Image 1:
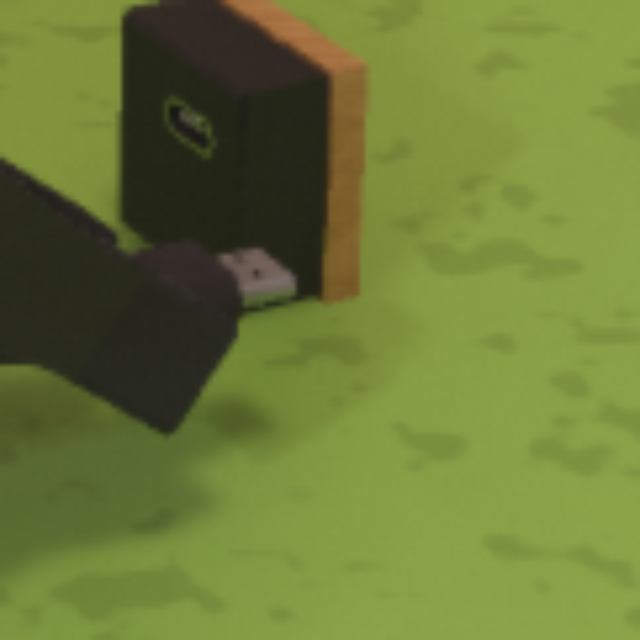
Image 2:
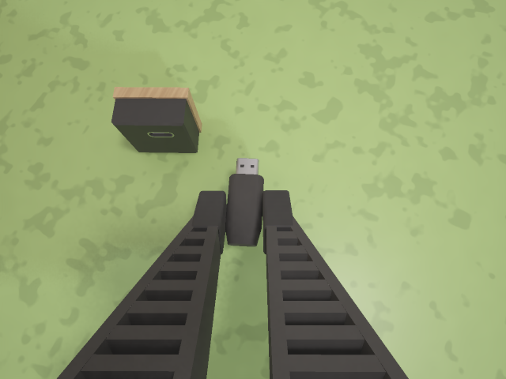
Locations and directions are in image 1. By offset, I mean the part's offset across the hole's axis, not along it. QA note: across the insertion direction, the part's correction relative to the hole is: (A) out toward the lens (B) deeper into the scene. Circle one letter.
B
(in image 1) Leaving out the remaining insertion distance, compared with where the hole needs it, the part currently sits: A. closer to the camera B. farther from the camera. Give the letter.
A
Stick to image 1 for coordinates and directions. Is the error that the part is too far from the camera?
No
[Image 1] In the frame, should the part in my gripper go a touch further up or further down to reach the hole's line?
up
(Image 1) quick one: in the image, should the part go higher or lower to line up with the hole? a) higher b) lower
a
